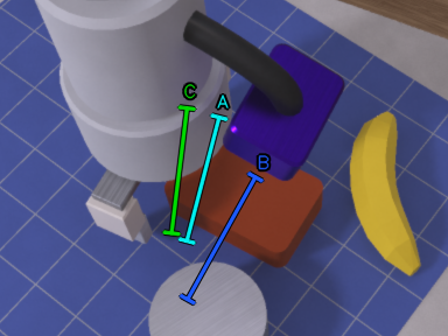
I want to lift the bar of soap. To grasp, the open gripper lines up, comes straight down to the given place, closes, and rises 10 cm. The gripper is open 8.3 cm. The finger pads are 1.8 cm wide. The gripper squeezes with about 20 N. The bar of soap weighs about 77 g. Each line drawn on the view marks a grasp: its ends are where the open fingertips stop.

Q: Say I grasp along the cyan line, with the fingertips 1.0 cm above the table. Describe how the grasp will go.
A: It's held firmly, and lifts cleanly.
